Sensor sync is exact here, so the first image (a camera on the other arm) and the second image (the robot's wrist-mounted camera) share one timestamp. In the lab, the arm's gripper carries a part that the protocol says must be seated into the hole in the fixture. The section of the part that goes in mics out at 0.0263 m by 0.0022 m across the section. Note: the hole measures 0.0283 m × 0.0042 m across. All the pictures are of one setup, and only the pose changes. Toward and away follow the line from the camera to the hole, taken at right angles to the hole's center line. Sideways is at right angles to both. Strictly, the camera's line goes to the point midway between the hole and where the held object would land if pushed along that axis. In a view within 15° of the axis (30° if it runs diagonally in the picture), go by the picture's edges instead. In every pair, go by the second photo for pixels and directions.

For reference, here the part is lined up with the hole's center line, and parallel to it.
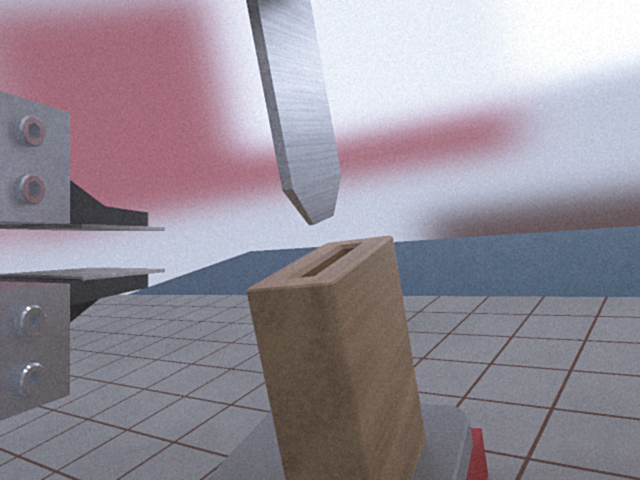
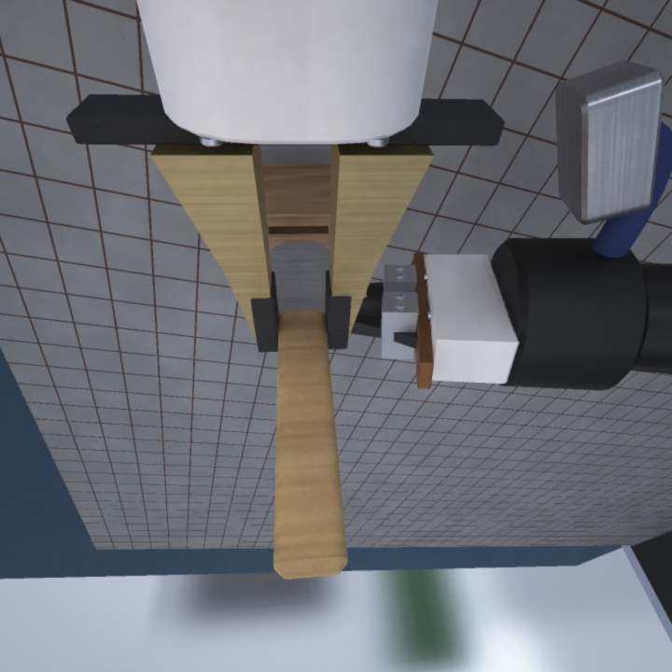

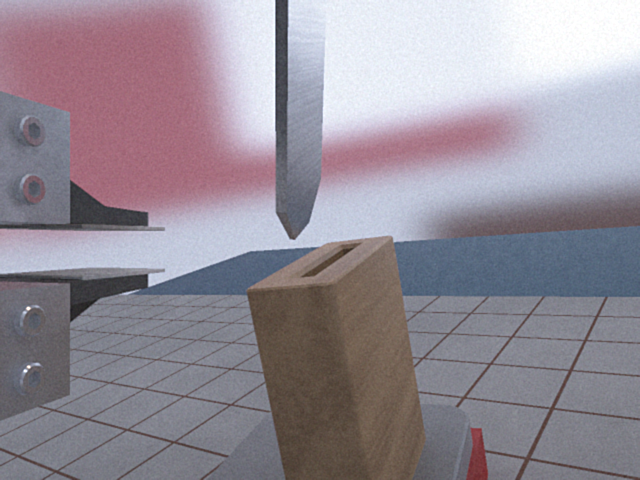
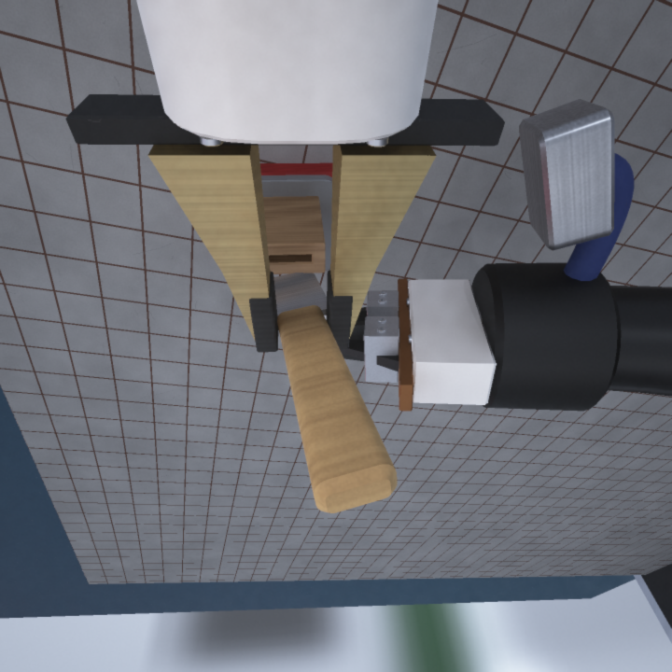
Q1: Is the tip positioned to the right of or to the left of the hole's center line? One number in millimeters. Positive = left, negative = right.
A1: -1.2
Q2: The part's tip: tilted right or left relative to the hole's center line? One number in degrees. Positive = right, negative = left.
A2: -6
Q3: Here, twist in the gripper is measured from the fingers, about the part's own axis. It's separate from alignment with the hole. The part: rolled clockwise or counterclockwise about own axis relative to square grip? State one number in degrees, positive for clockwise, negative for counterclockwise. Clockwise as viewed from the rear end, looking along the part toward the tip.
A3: -9
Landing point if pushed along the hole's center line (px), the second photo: (285, 268)
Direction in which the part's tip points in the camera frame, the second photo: [-0.22, -0.45, 0.87]

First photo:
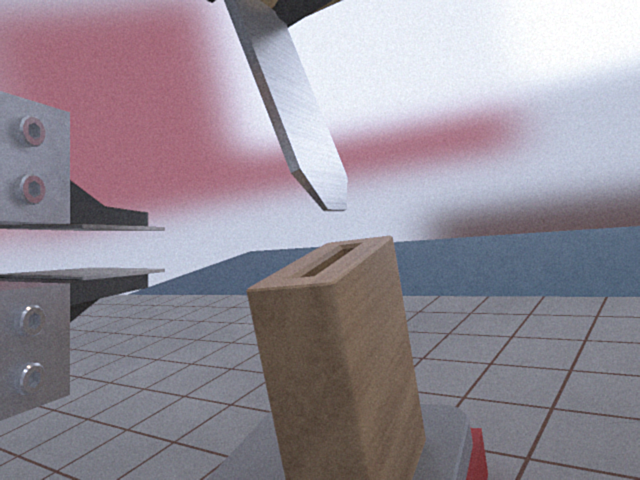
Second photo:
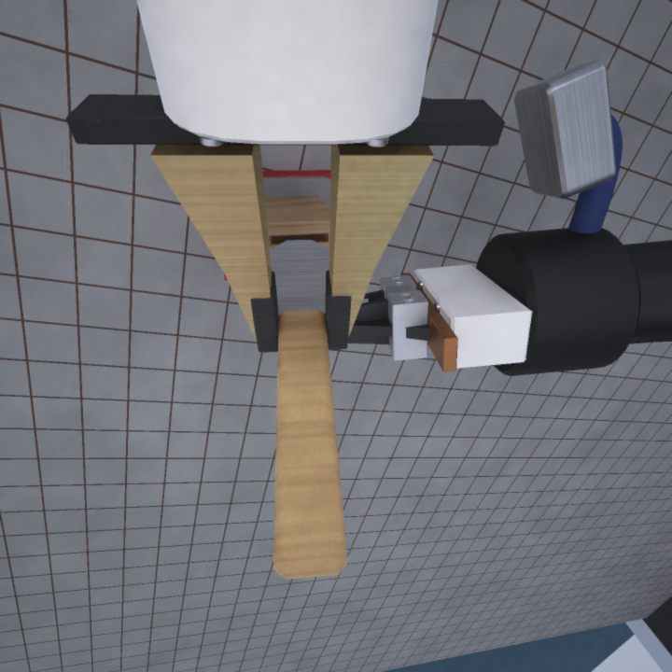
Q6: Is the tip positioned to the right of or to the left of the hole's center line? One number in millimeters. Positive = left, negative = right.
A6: 0.8
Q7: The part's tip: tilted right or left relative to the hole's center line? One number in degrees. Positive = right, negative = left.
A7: 14
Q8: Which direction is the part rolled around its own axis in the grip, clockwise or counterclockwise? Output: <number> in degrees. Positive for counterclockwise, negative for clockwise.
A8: 0
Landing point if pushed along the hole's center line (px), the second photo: (296, 234)
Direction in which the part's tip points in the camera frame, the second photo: [-0.08, -0.73, 0.68]

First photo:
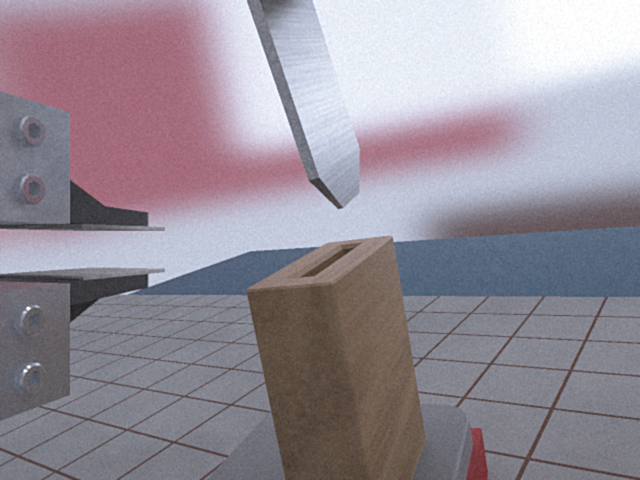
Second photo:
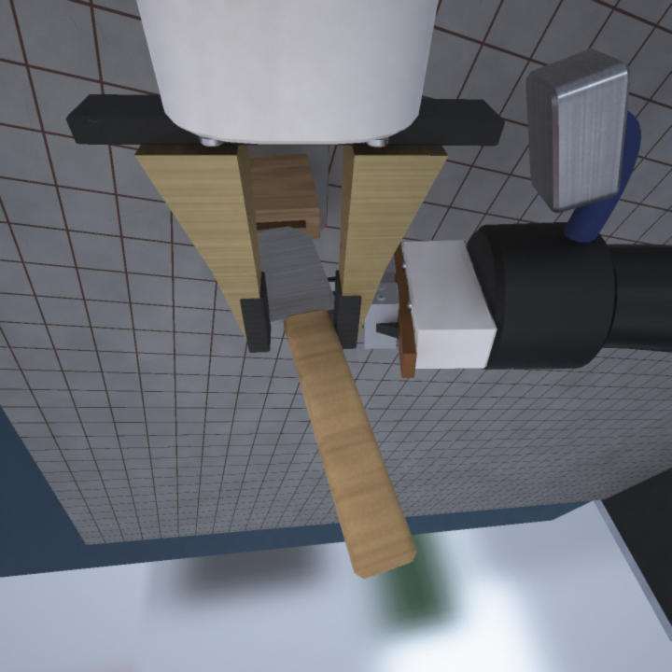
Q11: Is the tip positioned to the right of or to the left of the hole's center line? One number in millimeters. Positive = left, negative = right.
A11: 0.1
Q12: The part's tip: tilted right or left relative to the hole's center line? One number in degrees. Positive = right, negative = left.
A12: -8
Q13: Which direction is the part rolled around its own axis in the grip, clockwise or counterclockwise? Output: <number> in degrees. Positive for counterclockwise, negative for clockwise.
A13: -1
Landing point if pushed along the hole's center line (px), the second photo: (275, 214)
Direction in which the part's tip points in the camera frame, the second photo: [-0.29, -0.80, 0.53]
